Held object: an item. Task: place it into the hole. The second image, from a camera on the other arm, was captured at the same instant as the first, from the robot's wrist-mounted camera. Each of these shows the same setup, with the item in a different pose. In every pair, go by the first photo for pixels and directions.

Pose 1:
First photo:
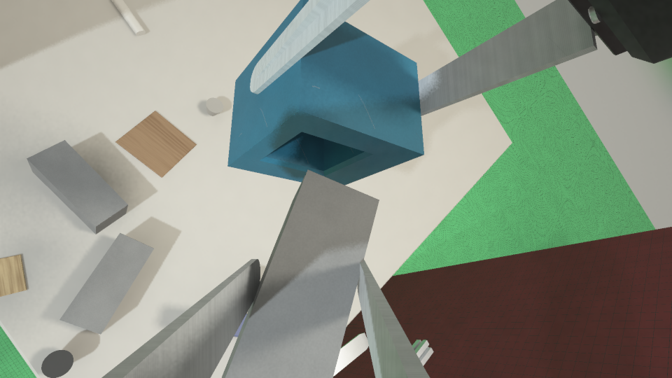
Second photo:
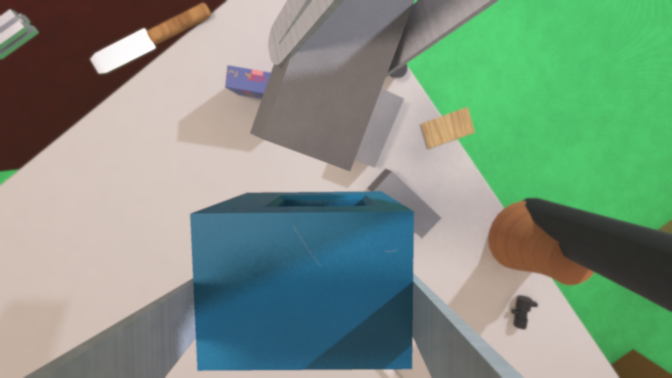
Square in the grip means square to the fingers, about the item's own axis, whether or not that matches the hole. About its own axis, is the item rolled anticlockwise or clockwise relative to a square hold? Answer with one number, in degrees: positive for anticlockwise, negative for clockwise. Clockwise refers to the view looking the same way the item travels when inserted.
-17

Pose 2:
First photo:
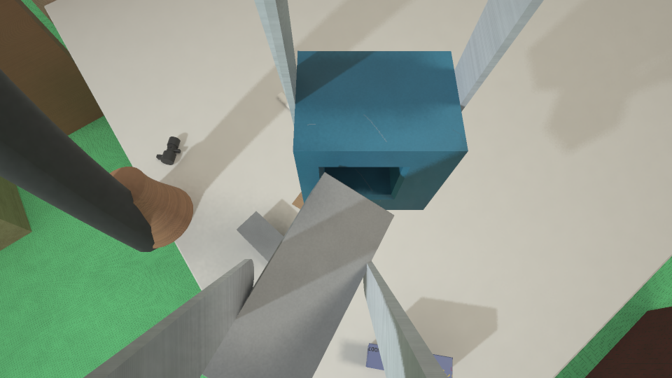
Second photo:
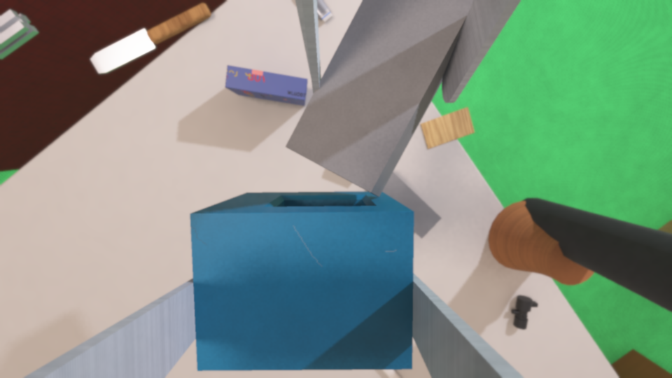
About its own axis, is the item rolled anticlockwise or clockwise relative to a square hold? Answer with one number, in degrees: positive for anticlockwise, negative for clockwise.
-14

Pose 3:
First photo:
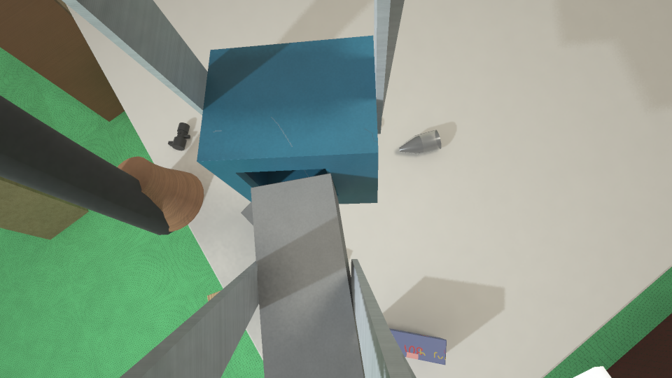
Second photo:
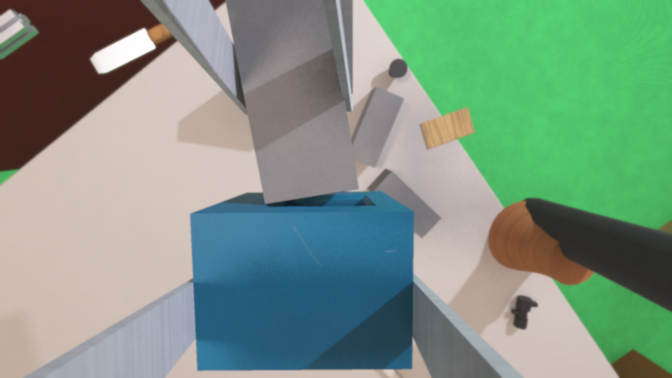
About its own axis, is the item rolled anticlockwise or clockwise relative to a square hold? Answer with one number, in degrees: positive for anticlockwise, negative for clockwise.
6

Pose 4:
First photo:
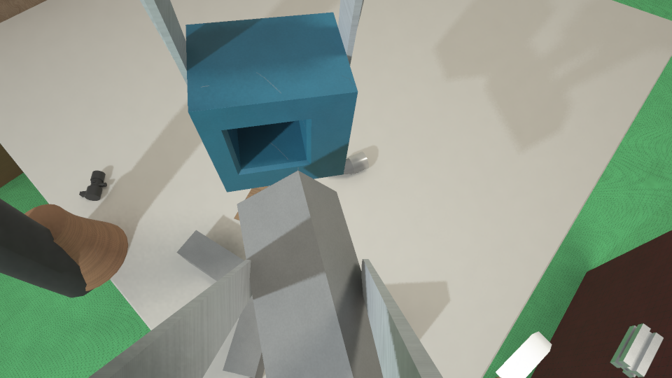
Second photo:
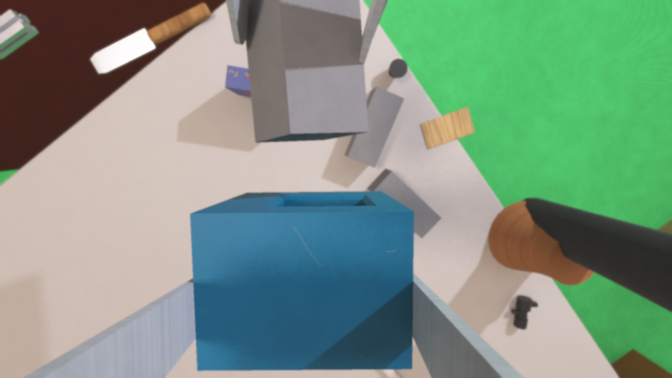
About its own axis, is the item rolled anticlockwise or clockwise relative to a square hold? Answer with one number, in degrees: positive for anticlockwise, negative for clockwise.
30
